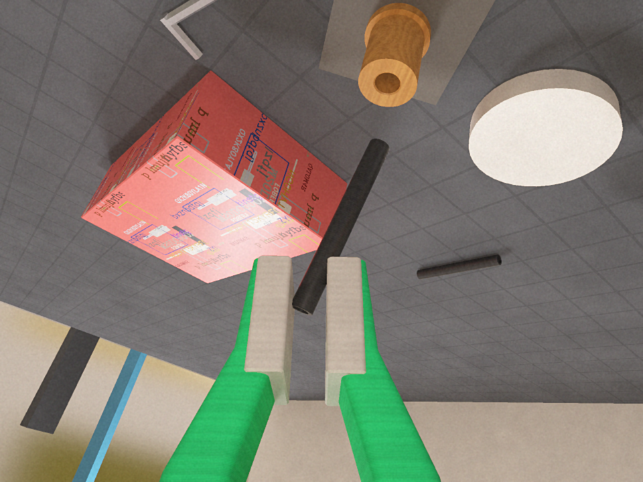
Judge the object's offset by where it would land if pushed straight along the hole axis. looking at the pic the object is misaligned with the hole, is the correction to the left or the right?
to the left
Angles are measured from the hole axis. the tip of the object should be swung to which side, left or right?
left
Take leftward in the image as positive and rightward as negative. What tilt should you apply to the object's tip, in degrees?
11.8°
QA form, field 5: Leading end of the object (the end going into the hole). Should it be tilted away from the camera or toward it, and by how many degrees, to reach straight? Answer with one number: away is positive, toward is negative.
8.3°
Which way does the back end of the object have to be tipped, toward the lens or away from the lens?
Toward the lens
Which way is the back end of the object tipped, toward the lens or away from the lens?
Away from the lens
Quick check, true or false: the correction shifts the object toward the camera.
True
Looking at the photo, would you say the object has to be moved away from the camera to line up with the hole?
No
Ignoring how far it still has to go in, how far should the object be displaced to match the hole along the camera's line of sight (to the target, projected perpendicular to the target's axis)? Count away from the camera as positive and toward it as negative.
-5.9 mm
